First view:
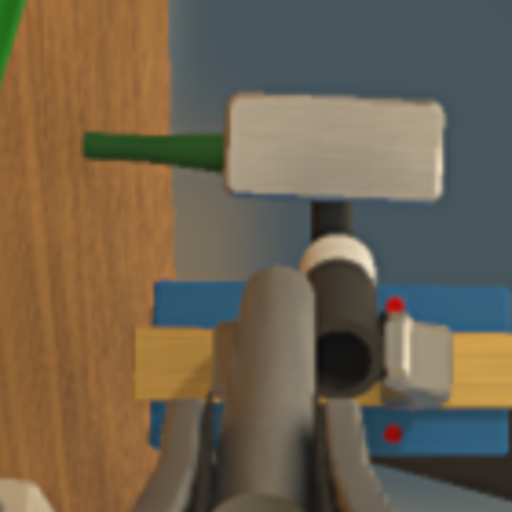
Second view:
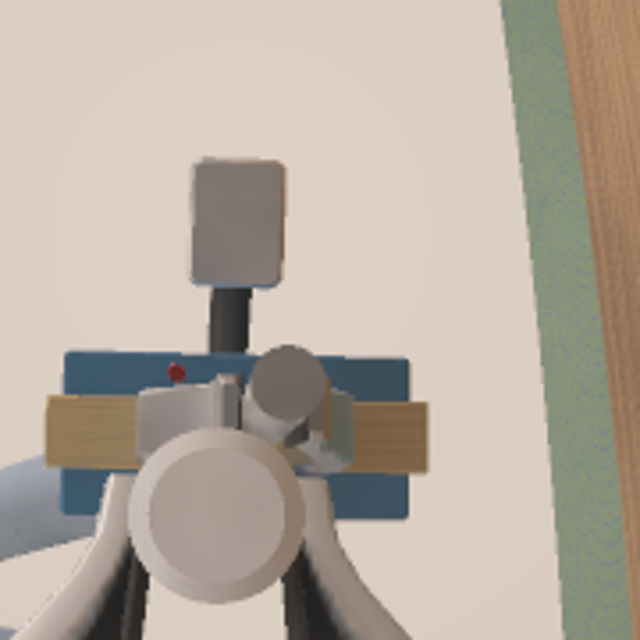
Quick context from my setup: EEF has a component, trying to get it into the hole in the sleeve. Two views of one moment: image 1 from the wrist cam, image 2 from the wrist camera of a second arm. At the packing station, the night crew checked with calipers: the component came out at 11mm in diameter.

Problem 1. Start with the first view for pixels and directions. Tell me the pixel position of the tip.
(277, 300)
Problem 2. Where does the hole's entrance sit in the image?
(339, 360)
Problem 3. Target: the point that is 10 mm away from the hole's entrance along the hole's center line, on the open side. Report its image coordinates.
(339, 383)
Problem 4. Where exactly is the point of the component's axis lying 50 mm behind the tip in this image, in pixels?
(267, 437)
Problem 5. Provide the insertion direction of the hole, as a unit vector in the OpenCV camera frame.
[0.00, -0.25, 0.97]
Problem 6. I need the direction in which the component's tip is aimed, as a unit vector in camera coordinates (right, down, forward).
[0.00, -0.22, 0.97]
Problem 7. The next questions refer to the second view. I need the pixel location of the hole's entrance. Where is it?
(216, 522)
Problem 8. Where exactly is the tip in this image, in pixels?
(288, 382)
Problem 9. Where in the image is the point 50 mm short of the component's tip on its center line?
(271, 408)
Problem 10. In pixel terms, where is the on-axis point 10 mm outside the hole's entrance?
(216, 523)
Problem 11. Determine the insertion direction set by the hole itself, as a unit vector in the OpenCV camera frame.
[0.02, -0.23, -0.97]
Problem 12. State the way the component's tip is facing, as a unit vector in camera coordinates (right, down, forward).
[0.02, -0.21, -0.98]
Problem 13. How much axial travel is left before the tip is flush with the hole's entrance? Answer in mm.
27.2 mm
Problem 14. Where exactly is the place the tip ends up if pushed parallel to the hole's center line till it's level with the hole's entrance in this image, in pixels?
(299, 357)
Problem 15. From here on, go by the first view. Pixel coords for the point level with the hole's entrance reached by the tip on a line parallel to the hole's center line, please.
(283, 246)
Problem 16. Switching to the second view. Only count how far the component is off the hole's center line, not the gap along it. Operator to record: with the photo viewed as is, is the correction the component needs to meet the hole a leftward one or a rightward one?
Leftward
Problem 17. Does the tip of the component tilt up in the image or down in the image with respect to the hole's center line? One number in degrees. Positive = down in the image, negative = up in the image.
1.3
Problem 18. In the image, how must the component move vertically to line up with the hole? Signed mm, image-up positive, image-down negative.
-20.6 mm
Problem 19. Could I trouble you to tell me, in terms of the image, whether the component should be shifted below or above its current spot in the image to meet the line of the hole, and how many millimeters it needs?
Below, 20.6 mm
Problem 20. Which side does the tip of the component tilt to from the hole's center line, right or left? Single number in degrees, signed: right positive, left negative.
0.4
